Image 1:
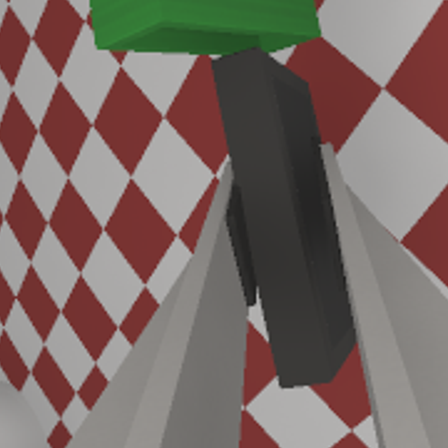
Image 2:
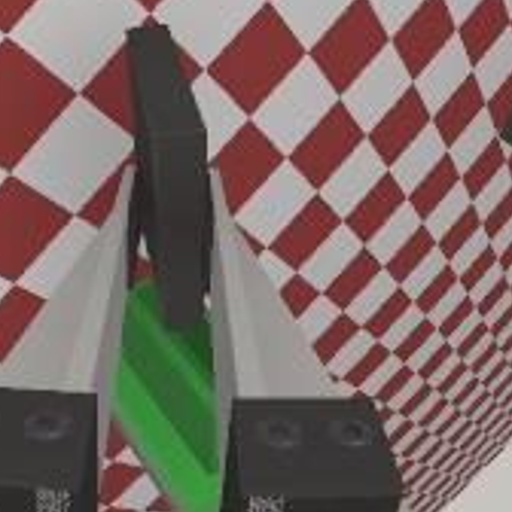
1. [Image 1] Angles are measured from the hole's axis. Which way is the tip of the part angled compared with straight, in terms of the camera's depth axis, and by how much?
Away from the camera, 6°
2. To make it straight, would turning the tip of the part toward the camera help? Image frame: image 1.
Yes
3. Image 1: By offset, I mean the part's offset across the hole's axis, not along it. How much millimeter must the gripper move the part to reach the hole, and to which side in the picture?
7.9 mm to the left
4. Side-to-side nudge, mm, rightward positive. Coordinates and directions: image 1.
-7.9 mm
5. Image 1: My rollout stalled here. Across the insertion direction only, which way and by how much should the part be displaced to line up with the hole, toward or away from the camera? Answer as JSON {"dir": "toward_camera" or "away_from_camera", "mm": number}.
{"dir": "toward_camera", "mm": 18.3}
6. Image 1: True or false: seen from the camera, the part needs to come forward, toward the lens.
True
